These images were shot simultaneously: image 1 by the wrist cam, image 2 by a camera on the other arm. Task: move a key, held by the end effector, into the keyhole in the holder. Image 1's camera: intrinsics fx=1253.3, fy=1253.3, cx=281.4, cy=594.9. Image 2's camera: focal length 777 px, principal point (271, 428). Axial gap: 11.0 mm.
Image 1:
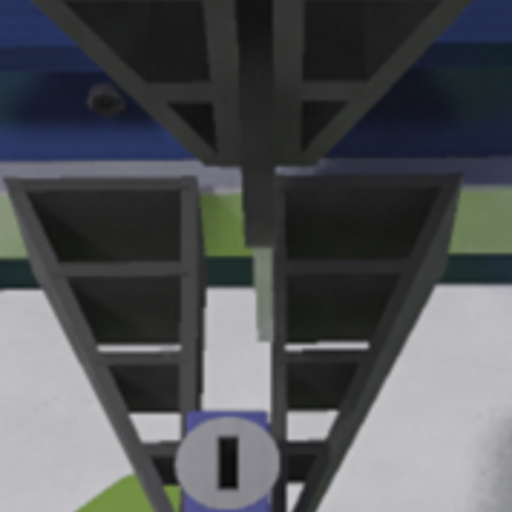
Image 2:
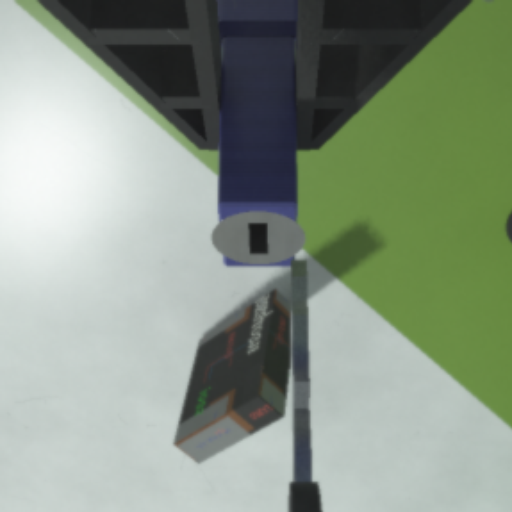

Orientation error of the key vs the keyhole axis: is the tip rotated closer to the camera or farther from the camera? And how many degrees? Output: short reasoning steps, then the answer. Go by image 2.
Tip at (298, 263)
20 mm back along its center line: (301, 428)
If it were straight, that would be at (300, 426)
The difference has a component of 2.4 px farther from the camera
At about 3.08 px/mm, that's 2.4 / 3.08 = 0.8 mm
Its rear end leans asin(0.8 / 20) = 2° that way, so its tip points closer to the camera
=> 2° closer

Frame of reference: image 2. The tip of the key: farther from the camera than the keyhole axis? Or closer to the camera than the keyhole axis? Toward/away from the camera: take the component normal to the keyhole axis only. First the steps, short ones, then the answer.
Image 2: tip at (298, 263), keyhole at (258, 239)
Image 1: tip at (265, 330), keyhole at (227, 462)
Let g be the gap along the axis, d the offset away from image 2's camera, and s the offset to the right in image 2
s ≈ 5.0 mm
In image 2 it looks 2.8 mm out along the axis: 0.84 g + 0.54 d - 0.01 s = 2.8
In image 1 it looks 15.0 mm out along the axis: 0.46 g - 0.88 d - 0.08 s = 15.0
Solving: g = 11.0 mm, d = -11.8 mm
=> Closer
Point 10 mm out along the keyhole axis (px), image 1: (223, 422)
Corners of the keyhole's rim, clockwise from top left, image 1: (217, 435), (238, 435), (238, 490), (216, 490)
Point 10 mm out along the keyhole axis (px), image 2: (258, 304)
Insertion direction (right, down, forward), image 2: [0.00, -0.94, 0.33]
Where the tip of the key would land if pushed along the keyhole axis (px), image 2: (297, 184)
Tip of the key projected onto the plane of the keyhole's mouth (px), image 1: (267, 379)

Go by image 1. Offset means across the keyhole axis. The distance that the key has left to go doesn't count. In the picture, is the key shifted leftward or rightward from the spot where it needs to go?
It's shifted rightward.

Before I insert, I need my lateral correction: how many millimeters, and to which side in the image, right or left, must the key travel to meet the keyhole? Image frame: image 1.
5.6 mm, left

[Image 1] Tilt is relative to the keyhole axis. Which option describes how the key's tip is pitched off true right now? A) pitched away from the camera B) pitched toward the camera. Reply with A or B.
A

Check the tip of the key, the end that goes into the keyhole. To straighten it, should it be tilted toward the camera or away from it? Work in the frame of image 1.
Toward the camera
